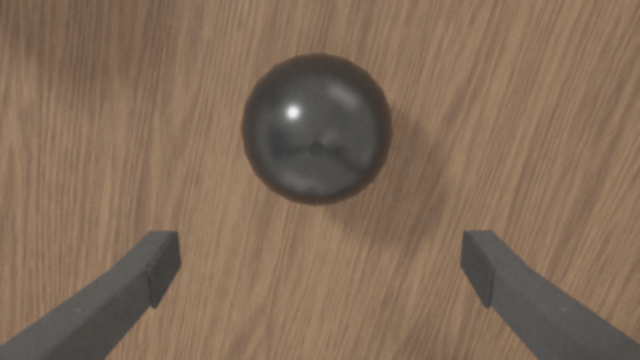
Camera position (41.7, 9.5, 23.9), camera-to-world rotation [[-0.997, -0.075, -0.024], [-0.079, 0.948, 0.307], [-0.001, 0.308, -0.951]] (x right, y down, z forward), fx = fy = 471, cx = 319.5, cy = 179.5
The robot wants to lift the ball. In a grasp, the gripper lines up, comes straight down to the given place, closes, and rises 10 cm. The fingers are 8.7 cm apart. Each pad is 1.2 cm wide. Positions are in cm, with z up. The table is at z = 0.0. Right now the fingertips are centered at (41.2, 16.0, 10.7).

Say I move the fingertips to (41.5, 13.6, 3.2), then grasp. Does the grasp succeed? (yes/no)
yes

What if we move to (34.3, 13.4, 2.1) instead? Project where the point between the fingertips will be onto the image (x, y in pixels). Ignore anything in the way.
(471, 128)

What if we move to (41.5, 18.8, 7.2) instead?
(306, 272)
